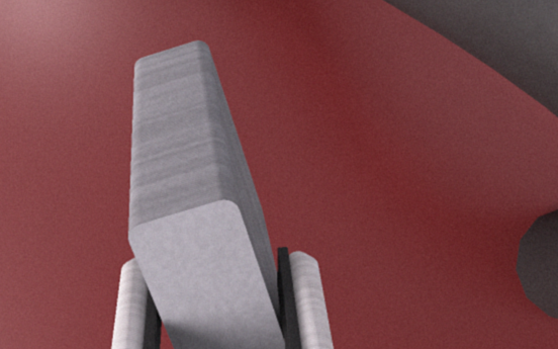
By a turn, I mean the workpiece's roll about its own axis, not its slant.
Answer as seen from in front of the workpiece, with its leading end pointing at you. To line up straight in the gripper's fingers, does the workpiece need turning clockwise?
No

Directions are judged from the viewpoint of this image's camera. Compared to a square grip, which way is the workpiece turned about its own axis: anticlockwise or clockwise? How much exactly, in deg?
Anticlockwise, 15.6°

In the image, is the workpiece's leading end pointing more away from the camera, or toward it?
Away
